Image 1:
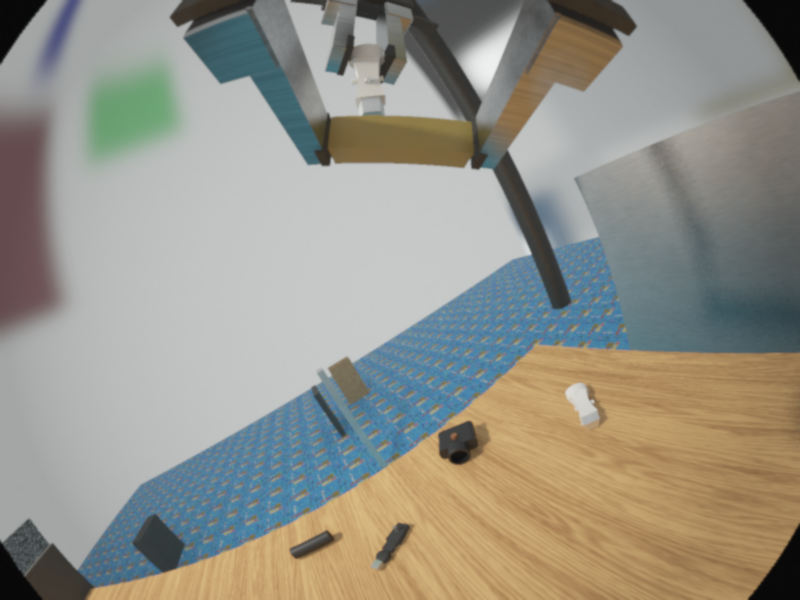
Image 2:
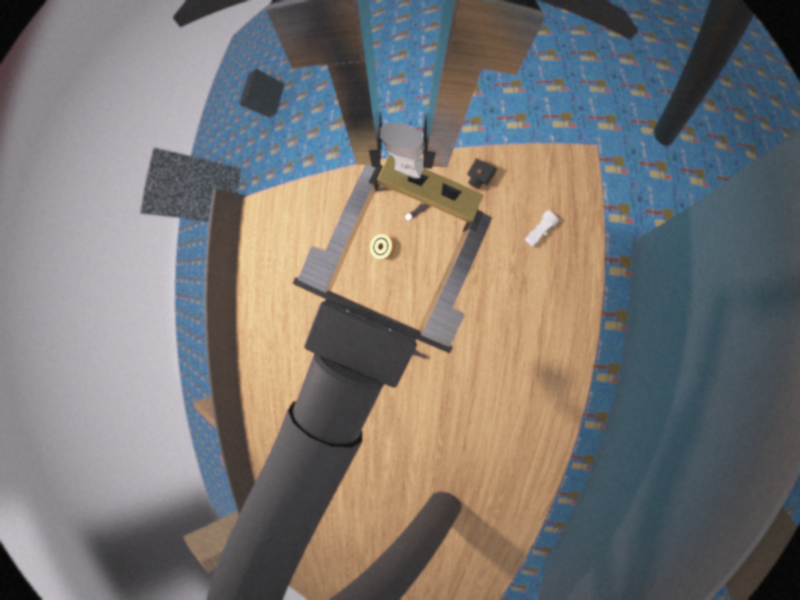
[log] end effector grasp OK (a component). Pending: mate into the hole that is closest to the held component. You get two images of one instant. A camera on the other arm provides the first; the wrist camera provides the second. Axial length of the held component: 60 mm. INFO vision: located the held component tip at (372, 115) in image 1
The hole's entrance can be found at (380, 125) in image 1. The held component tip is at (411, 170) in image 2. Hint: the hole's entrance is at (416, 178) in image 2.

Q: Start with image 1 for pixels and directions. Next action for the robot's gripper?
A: Swing the component's tail end 7.6 deg right, pivoting on its leading end. Move the component 5.0 mm right and 2.0 mm toward the camera. Then slide it straight in.
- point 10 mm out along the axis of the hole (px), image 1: (381, 111)
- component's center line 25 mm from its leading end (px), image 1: (369, 85)
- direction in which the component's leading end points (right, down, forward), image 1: [0.11, 0.99, 0.06]
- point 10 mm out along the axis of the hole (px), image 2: (417, 174)
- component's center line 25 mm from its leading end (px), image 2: (407, 158)
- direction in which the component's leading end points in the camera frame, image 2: [0.14, -0.15, 0.98]
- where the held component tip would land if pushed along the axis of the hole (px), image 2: (411, 173)
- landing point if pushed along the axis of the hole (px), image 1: (371, 126)

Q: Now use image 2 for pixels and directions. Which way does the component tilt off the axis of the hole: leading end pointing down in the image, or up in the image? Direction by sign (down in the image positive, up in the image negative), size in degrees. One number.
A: +3.1

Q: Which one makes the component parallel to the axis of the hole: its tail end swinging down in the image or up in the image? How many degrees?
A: 3.1 deg down
